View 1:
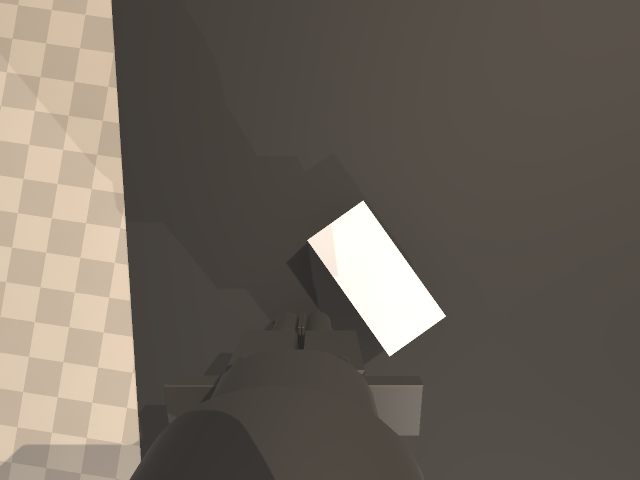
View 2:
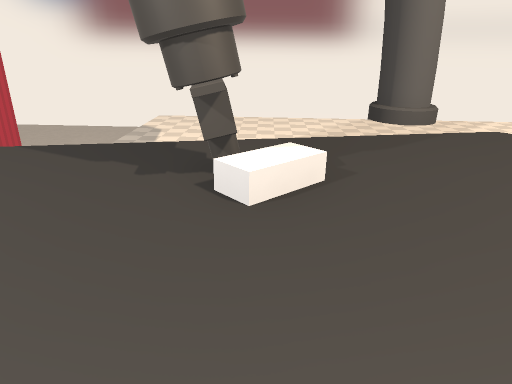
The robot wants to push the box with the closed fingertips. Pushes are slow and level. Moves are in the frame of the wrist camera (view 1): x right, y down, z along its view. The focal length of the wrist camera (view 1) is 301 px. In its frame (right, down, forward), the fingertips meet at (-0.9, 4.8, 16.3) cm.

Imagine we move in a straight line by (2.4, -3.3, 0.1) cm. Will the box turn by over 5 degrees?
Yes

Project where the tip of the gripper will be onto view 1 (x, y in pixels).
(348, 268)

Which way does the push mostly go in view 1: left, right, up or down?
up

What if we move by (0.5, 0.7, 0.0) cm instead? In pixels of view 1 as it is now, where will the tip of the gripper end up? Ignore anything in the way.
(312, 341)

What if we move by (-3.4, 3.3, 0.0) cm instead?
(241, 390)

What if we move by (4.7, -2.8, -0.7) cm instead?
(393, 278)

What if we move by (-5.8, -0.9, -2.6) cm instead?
(173, 325)

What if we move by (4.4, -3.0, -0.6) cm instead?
(387, 275)
